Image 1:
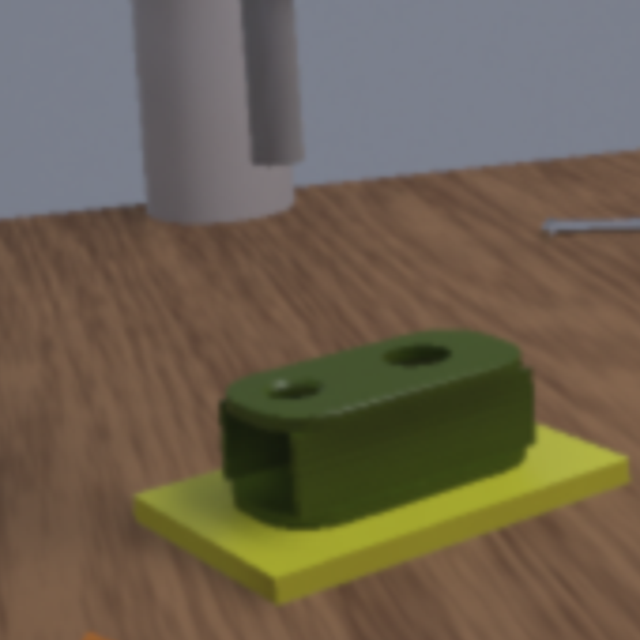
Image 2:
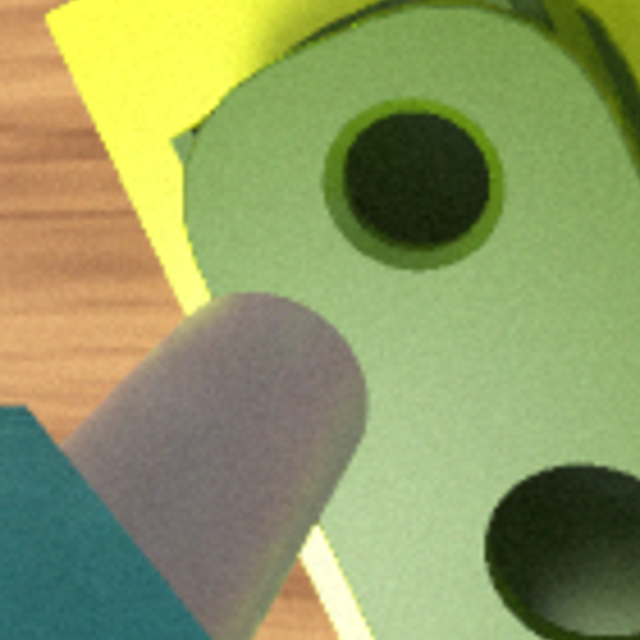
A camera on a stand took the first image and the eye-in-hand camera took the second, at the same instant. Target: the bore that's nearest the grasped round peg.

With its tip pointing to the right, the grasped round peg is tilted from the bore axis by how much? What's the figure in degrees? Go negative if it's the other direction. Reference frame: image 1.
0
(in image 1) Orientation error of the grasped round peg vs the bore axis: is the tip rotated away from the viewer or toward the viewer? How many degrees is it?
0°
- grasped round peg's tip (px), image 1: [278, 161]
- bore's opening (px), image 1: [293, 388]
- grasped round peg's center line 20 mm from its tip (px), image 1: [273, 89]
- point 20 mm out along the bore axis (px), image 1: [288, 320]
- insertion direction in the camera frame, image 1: [0.05, 0.99, 0.15]
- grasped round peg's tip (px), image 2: [260, 394]
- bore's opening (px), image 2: [412, 185]
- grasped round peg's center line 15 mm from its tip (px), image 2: [201, 473]
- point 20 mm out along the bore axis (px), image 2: [377, 232]
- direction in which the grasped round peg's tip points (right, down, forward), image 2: [0.43, -0.19, 0.88]
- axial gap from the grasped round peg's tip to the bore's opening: 65.4 mm
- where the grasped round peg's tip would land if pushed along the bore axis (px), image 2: [411, 186]
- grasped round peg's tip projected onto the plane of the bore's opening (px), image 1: [293, 388]
